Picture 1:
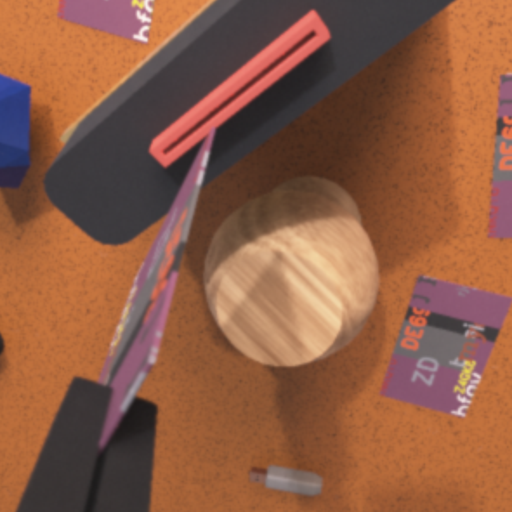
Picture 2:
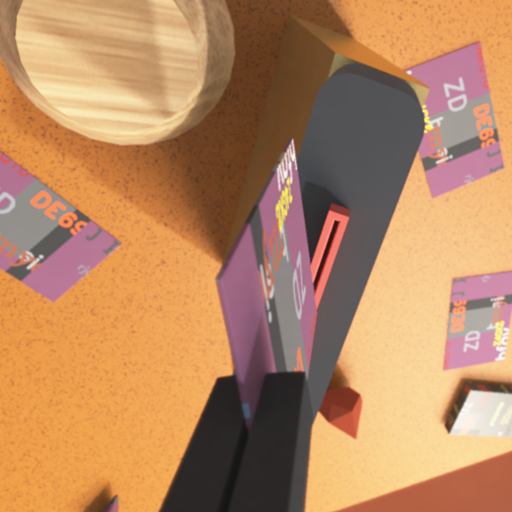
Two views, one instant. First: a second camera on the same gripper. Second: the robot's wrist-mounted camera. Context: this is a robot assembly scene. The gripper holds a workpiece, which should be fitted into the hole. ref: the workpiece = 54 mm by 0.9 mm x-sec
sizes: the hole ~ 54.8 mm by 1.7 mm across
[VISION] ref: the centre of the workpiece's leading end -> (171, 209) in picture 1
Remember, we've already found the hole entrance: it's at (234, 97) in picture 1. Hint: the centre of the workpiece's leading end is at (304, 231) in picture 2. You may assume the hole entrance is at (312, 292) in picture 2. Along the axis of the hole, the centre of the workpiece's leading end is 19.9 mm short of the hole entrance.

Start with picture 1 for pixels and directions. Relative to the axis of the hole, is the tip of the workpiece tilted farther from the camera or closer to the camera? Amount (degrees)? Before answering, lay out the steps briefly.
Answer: Tip at (171, 209)
50 mm back along its center line: (134, 325)
If it were straight, that would be at (141, 331)
The difference has a component of 4.9 px closer to the camera
At about 3.59 px/mm, that's 4.9 / 3.59 = 1.4 mm
Its rear end leans asin(1.4 / 50) = 2° that way, so its tip points farther from the camera
=> 2° farther

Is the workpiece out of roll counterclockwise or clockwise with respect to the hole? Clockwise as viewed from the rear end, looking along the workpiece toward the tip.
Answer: Counterclockwise

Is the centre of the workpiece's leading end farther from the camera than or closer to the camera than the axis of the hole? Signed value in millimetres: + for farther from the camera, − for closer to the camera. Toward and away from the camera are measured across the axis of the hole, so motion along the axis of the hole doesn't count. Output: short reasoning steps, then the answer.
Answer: Picture 1: tip at (171, 209), hole at (234, 97)
Picture 2: tip at (304, 231), hole at (312, 292)
Let g be the gap along the axis, d the offset away from picture 1's camera, and s the offset to the right in picture 1
s ≈ -11.2 mm
In picture 1 it looks 31.4 mm out along the axis: 0.33 g + 0.94 d + 0.09 s = 31.4
In picture 2 it looks -16.4 mm out along the axis: 0.46 g - 0.72 d + 0.51 s = -16.4
Solving: g = 19.8 mm, d = 27.5 mm
=> 27.5

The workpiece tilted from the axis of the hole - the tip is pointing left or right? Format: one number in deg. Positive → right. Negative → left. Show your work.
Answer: Tip at (171, 209)
50 mm back along its center line: (134, 325)
If it were straight, that would be at (141, 331)
The difference has a component of 8.3 px left
At about 4.93 px/mm, that's 8.3 / 4.93 = 1.7 mm
Its rear end leans asin(1.7 / 50) = 2° that way, so its tip points right
=> 2
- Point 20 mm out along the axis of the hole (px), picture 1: (231, 125)
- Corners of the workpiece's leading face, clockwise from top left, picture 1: (210, 130), (213, 131), (139, 277), (136, 275)
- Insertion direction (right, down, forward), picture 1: [0.02, -0.59, 0.81]
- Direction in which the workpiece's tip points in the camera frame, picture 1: [0.04, -0.56, 0.83]
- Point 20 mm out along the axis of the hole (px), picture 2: (304, 321)
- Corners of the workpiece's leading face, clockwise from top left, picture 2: (290, 143), (293, 142), (316, 308), (313, 309)
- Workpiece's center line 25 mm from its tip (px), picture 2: (295, 267)
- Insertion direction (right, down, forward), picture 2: [-0.03, -0.39, 0.92]
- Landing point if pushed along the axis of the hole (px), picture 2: (312, 209)
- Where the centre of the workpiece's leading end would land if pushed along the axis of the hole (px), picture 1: (180, 176)
